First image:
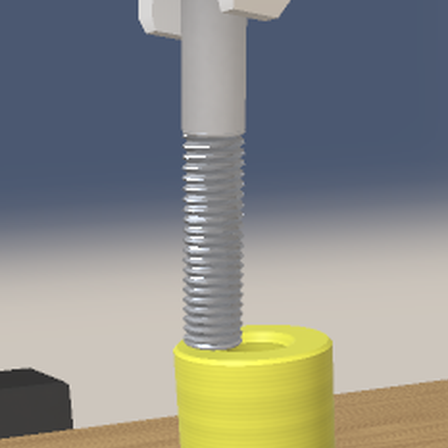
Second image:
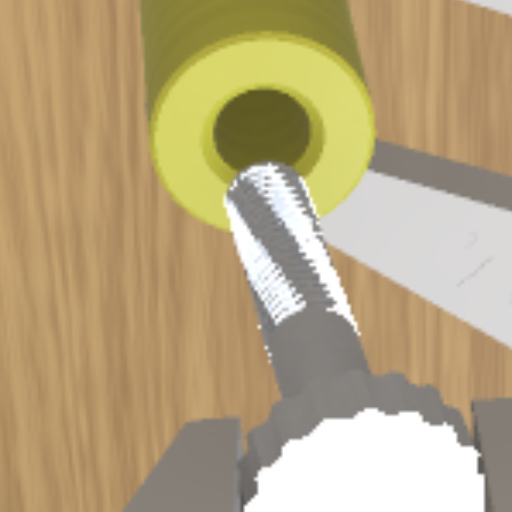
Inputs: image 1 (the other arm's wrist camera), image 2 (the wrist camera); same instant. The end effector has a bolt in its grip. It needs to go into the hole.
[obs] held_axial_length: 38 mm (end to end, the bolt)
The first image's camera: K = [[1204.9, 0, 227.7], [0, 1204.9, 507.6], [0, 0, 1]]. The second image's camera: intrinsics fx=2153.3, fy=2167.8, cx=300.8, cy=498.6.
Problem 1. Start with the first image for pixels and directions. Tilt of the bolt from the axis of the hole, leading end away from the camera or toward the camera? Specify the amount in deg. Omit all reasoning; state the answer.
away, 3 degrees

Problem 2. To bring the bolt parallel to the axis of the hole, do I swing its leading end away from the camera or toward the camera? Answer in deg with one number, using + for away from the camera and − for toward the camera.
-3

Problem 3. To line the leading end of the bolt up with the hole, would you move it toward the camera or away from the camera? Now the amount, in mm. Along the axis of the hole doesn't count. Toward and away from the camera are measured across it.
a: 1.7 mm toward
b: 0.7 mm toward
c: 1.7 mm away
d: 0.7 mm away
c

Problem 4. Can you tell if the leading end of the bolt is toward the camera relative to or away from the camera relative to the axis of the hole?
toward

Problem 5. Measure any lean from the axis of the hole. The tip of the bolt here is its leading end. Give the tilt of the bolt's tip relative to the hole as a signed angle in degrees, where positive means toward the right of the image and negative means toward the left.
-4°

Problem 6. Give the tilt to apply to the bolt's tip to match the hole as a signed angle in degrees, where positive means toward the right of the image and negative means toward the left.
+4°
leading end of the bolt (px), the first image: (212, 342)
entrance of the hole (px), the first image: (252, 341)
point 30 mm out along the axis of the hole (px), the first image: (236, 19)
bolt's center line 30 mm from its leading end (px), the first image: (213, 14)
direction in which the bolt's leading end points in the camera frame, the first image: [-0.01, 0.91, 0.41]
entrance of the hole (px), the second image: (263, 139)
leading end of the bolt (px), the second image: (265, 196)
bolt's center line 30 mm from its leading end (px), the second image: (342, 434)
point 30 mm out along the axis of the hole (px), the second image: (301, 390)
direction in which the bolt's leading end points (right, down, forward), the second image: [-0.17, -0.59, 0.79]
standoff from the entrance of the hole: 0.6 mm
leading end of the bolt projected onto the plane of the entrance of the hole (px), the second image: (265, 192)
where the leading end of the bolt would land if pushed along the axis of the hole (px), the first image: (213, 347)
